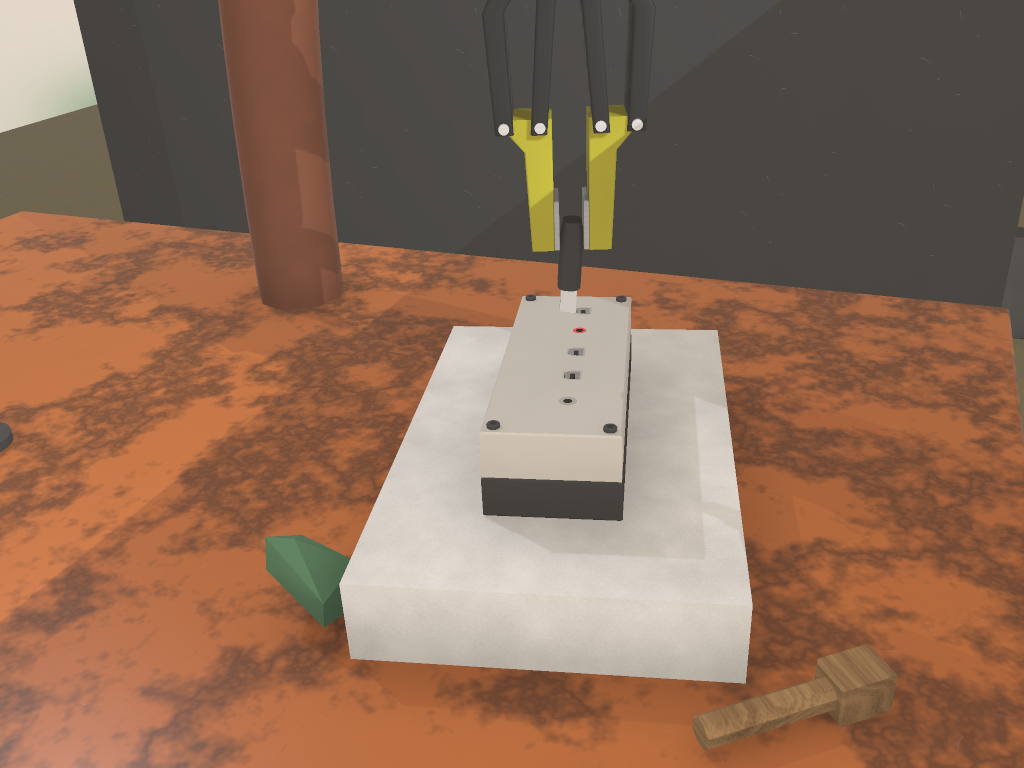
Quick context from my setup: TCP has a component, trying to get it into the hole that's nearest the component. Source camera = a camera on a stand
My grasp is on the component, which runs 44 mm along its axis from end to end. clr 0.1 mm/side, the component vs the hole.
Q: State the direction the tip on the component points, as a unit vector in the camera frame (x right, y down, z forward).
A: [-0.02, 0.86, 0.52]
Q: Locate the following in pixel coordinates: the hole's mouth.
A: (572, 375)
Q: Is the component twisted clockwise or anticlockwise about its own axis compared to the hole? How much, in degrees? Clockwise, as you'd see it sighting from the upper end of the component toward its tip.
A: Hard to tell from this view: somewhere between 5° clockwise and 23° anticlockwise. I'd look again from closer, or from another side.
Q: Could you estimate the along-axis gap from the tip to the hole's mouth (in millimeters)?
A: 35
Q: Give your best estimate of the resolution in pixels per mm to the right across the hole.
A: 2.1
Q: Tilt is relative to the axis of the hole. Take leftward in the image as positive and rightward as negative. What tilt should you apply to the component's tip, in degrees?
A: -4°
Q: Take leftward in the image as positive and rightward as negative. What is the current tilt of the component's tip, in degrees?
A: 4°
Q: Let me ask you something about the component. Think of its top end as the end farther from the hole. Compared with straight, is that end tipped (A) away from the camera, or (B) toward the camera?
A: B
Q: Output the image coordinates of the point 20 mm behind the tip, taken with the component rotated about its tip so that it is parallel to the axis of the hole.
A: (566, 268)
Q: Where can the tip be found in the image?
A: (567, 309)
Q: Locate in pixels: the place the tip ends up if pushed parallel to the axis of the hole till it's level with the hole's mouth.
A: (568, 375)
